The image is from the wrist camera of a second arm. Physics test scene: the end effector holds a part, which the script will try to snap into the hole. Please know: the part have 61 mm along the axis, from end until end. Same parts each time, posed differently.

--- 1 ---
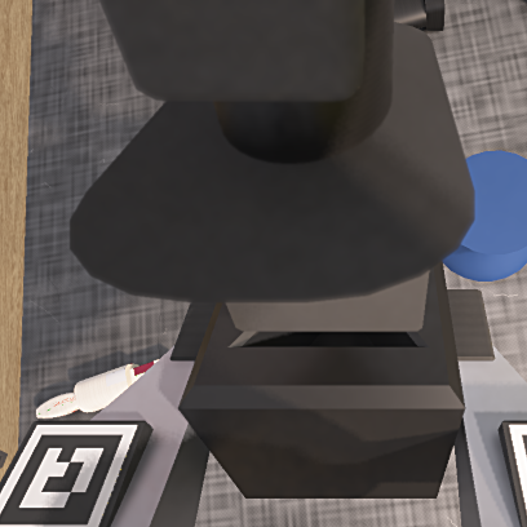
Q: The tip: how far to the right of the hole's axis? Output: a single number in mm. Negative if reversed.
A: 0.3

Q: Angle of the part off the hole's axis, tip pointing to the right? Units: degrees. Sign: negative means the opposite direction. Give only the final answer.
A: 0.0

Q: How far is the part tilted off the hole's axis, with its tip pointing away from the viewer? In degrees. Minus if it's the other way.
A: 0.0

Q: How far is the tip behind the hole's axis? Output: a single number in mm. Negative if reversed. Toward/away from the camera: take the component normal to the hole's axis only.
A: -6.6

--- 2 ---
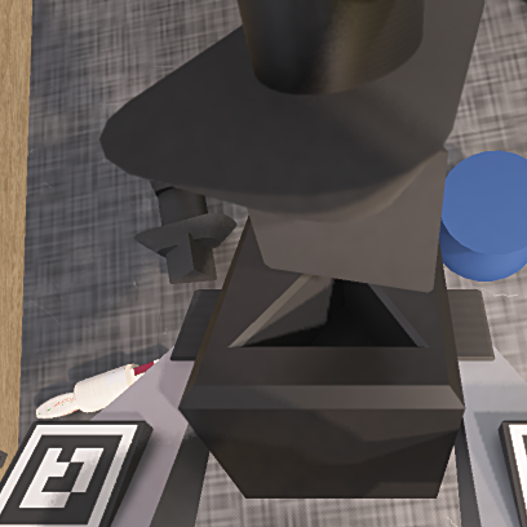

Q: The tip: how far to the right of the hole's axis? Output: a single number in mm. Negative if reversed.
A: 5.0

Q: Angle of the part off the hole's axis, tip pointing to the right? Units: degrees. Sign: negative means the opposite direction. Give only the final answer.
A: 1.4

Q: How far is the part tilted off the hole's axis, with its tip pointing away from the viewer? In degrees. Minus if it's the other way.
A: 1.0

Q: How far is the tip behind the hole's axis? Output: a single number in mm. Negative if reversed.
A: 0.3

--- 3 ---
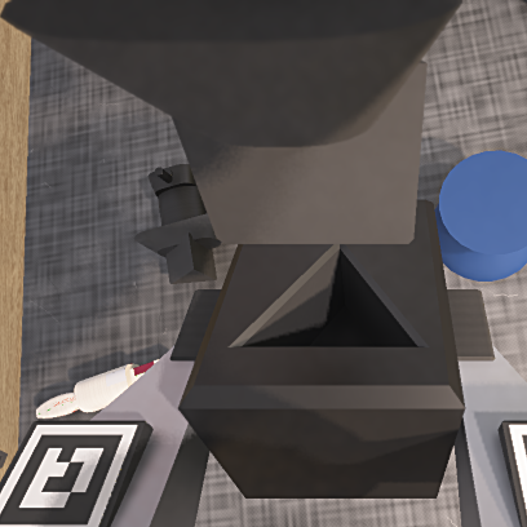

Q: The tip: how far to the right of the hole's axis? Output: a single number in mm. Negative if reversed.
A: 0.0

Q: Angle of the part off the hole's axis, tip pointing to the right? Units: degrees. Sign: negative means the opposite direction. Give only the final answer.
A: 0.0

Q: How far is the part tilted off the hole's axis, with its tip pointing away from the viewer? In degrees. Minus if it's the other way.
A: 0.0

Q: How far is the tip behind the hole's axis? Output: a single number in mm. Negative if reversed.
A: 0.0
